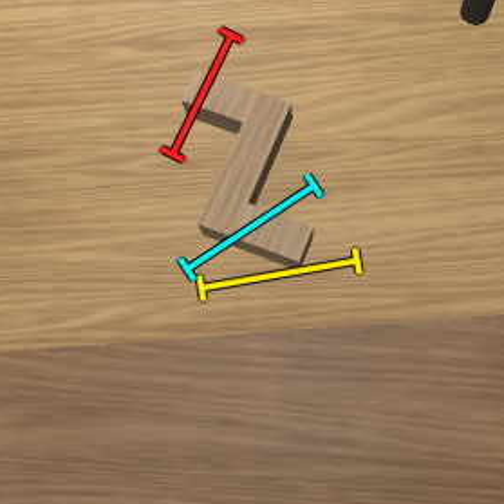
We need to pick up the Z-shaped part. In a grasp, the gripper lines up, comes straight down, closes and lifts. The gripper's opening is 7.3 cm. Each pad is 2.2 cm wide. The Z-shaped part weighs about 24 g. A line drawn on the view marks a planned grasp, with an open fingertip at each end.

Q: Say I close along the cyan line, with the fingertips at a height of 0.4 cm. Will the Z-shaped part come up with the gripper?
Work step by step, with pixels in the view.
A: Open fingertips: (187, 269) and (313, 185)
Way in: clear.
The fingers overlap it by 1.2 cm from their tips.
Width at the pads: 2.9 cm
Once gripped, the pads press on it about 20° from head-on.
Weight: about 24 g
Center of mass: (247, 169), 2.9 cm horizontally from the middle of where it's gripped
The pads can hold that.
Answer: Yes.
